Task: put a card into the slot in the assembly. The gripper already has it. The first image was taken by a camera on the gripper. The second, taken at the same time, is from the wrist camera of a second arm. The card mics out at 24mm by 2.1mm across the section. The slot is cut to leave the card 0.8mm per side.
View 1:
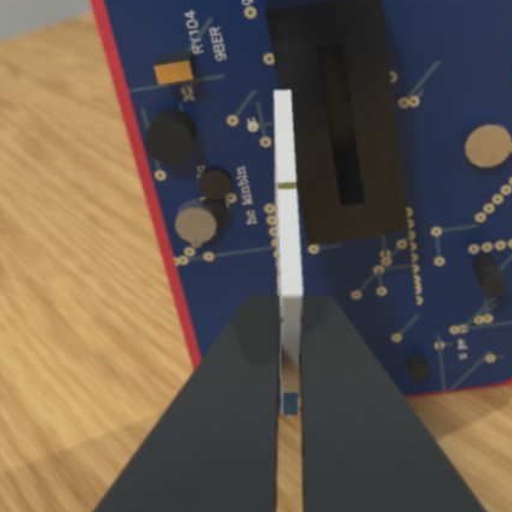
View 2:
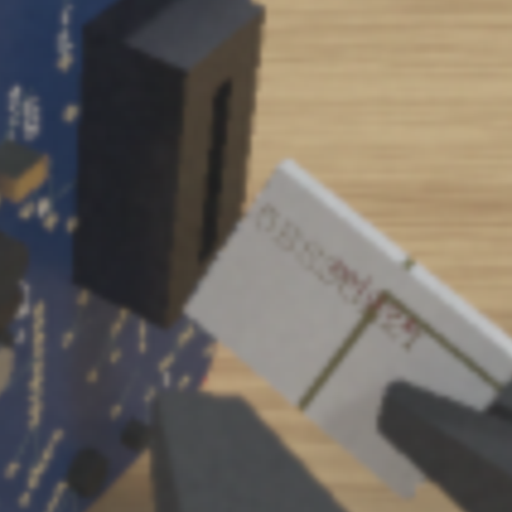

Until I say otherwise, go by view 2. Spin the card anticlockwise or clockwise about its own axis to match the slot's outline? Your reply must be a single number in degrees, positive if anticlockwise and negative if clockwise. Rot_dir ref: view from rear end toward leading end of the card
10

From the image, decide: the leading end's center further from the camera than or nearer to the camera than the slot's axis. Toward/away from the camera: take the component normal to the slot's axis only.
nearer

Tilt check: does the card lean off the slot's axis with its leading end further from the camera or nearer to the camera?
nearer

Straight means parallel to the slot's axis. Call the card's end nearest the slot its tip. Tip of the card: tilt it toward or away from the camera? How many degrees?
Away, 12°

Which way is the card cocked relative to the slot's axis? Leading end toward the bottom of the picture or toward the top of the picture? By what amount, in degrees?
15 deg up

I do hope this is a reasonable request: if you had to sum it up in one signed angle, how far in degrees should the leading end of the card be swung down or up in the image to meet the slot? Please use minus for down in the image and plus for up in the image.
-15°
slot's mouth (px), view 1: (341, 128)
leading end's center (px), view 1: (282, 157)
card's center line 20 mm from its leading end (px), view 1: (287, 273)
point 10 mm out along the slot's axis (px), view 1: (346, 157)
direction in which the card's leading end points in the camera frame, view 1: [-0.04, -0.70, 0.71]
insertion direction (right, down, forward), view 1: [0.00, -0.44, 0.90]
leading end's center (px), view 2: (233, 235)
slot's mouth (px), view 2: (214, 172)
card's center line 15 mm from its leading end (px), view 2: (340, 324)
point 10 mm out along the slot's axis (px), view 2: (290, 207)
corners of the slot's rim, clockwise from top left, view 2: (214, 90), (232, 74), (215, 249), (197, 265)
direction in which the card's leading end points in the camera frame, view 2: [-0.72, -0.62, 0.31]
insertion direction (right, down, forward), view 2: [-0.77, -0.36, 0.52]
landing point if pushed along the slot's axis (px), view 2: (173, 206)
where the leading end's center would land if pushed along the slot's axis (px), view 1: (282, 134)

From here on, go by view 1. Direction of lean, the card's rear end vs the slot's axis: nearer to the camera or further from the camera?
further

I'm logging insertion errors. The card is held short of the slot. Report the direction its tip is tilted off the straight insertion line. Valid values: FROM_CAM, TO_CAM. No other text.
TO_CAM
